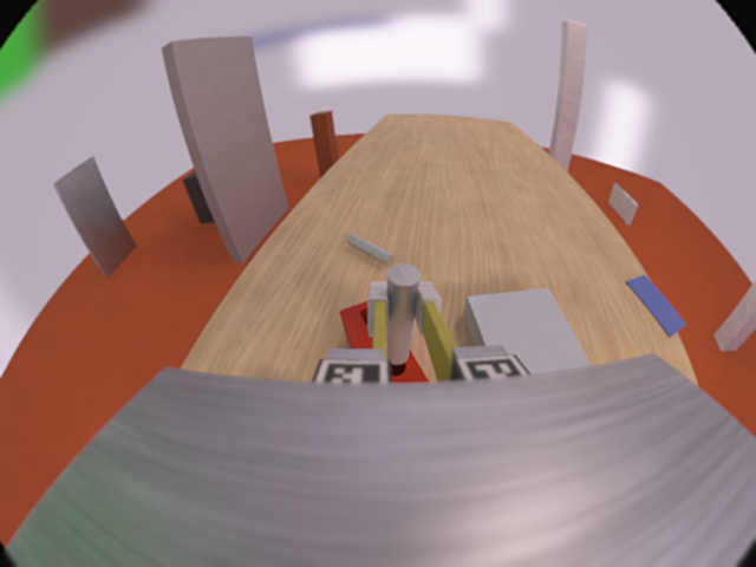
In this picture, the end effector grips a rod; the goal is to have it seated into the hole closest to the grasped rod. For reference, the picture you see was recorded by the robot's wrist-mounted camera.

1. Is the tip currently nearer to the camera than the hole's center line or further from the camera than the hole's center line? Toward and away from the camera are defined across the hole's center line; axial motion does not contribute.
Nearer
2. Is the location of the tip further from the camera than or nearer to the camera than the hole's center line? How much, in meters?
0.0026 m nearer
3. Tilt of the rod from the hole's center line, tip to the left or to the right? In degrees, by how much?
3 degrees left
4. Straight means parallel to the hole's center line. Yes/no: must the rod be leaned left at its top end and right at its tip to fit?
yes
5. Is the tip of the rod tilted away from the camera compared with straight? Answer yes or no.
yes
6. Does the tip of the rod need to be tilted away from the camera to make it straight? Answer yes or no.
no
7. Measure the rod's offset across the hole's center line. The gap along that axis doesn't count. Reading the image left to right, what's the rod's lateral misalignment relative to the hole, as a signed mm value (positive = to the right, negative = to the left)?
+1.5 mm
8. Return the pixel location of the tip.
(397, 354)
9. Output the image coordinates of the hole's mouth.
(395, 366)
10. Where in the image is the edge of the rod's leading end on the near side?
(397, 364)
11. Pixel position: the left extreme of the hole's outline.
(384, 367)
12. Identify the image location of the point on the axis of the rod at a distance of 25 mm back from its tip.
(399, 332)
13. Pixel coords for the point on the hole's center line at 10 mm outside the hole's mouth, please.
(395, 359)
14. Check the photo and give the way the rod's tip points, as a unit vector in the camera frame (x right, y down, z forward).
[0.02, 0.66, 0.75]
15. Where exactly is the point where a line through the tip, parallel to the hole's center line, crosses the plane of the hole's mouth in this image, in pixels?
(397, 370)
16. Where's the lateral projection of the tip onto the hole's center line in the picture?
(394, 351)
